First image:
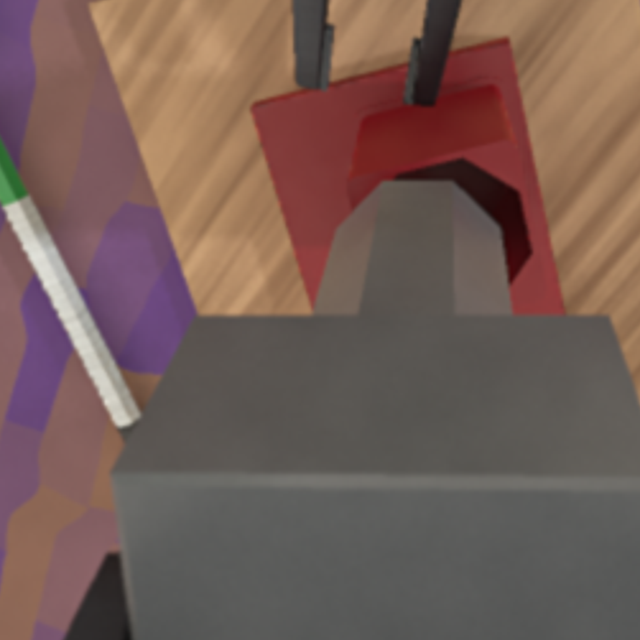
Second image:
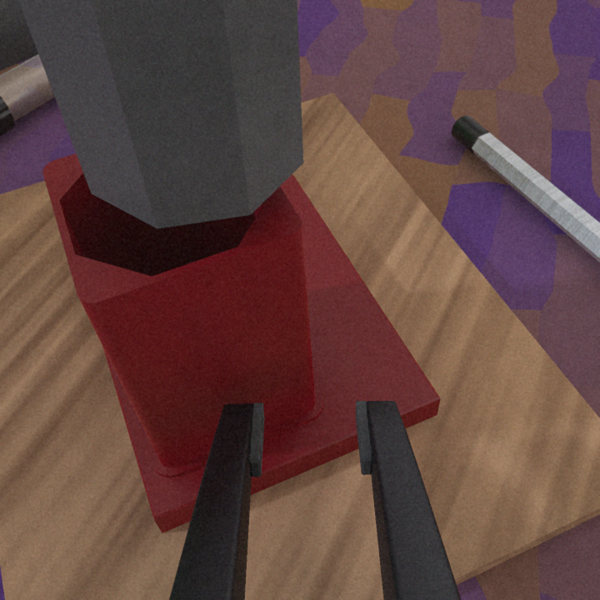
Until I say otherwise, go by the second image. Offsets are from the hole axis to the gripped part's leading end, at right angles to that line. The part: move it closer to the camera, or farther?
Closer
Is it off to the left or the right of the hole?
right
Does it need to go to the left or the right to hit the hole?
left
